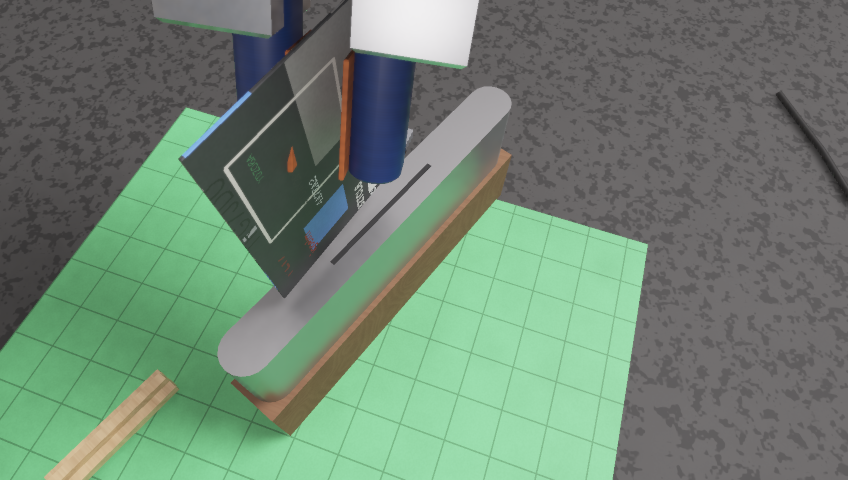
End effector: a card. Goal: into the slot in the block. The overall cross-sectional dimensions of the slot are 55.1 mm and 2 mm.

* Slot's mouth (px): (383, 211)
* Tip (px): (335, 235)
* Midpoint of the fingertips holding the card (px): (325, 159)
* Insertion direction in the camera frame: [-0.03, 0.48, 0.87]
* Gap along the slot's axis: 6.8 mm
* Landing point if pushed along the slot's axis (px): (338, 245)

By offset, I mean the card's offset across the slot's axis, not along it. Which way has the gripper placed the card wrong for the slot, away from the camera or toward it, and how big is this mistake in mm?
Toward the camera, 11.3 mm.

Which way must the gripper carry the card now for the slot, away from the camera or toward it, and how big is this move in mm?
Away from the camera, 11.3 mm.

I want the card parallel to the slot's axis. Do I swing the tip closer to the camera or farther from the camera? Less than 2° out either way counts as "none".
Closer

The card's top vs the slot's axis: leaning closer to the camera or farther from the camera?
Closer

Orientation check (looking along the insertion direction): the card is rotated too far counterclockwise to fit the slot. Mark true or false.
True

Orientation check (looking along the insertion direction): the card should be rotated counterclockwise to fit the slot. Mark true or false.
False

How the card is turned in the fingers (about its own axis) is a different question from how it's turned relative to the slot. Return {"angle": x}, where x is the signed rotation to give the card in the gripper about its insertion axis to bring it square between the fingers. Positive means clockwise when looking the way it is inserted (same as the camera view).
{"angle": -27}
